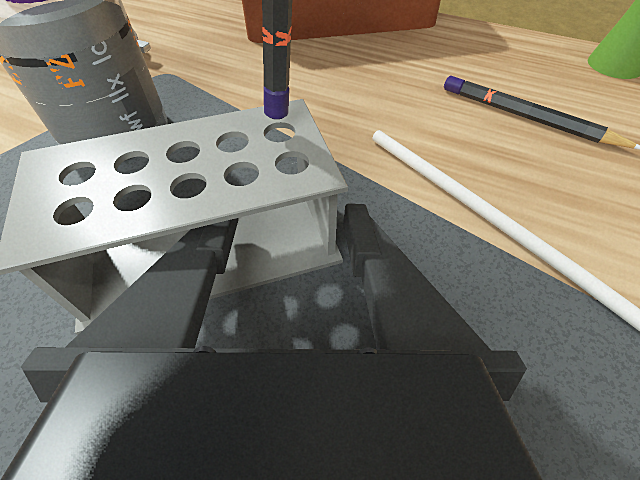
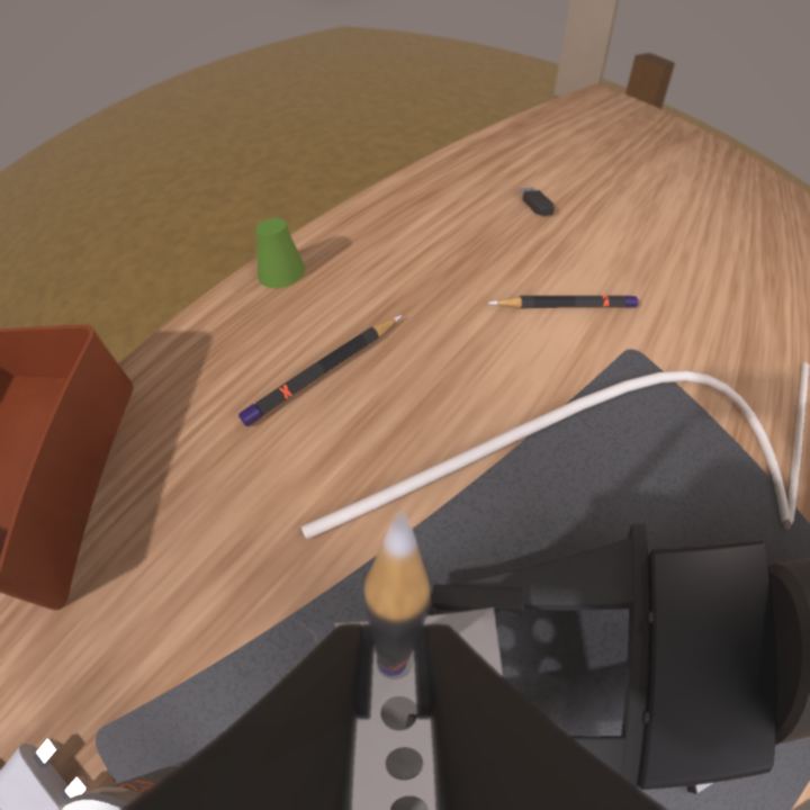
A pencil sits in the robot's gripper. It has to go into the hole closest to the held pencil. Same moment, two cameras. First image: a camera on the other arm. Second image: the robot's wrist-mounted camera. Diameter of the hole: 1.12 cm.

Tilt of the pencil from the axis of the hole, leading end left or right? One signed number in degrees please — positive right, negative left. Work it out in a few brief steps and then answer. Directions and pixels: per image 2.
Leading end at (392, 663)
50 mm back along its center line: (393, 637)
If it were straight, that would be at (391, 666)
The difference has a component of 2.7 px right
At about 5.58 px/mm, that's 2.7 / 5.58 = 0.5 mm
Its back end leans asin(0.5 / 50) = 1° that way, so its leading end points left
Final answer: -1
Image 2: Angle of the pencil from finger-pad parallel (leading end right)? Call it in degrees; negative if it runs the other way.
-1
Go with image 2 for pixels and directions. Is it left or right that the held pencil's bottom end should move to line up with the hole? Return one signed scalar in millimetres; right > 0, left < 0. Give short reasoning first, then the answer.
Leading end at (392, 663), hole at (394, 661)
Gap along the axis ≈ 6.8 mm
Pushed straight in, it lands at (392, 662)
Its miss has a component of 2.4 px left
Scale that way ≈ 3.35 px/mm
Offset = 2.4 / 3.35 = 0.7 mm
Final answer: 0.7
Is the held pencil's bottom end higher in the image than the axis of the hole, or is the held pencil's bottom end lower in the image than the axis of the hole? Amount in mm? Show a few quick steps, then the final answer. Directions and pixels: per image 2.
Leading end at (392, 663), hole at (394, 661)
Gap along the axis ≈ 6.8 mm
Pushed straight in, it lands at (392, 662)
Its miss has a component of 1.2 px toward the bottom of the picture
Scale that way ≈ 3.15 px/mm
Offset = 1.2 / 3.15 = 0.4 mm
Final answer: lower, 0.4 mm
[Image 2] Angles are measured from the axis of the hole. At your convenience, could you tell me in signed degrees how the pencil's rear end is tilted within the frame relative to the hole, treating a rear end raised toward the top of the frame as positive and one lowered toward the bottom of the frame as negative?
+6°
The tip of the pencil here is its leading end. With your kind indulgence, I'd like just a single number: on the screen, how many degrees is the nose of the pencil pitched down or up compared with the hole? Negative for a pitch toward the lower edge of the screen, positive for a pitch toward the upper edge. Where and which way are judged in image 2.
-6°
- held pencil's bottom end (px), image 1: (276, 114)
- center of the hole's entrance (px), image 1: (279, 132)
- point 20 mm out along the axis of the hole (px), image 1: (273, 77)
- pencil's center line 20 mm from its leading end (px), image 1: (276, 54)
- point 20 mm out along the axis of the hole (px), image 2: (394, 662)
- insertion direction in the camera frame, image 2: [0.00, 0.55, 0.84]
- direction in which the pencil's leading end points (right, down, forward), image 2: [-0.01, 0.64, 0.77]
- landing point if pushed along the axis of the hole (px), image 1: (278, 130)
